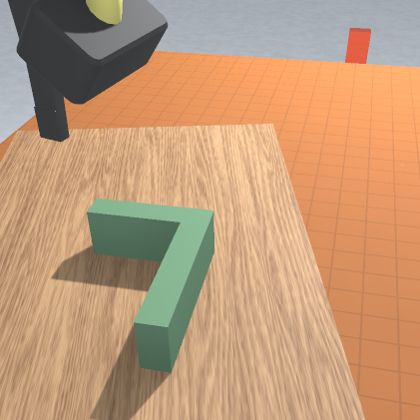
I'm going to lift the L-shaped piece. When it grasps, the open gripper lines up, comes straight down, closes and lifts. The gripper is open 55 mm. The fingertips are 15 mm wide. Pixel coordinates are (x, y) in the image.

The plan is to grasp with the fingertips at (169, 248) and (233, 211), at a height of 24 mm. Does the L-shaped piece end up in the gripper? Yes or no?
No
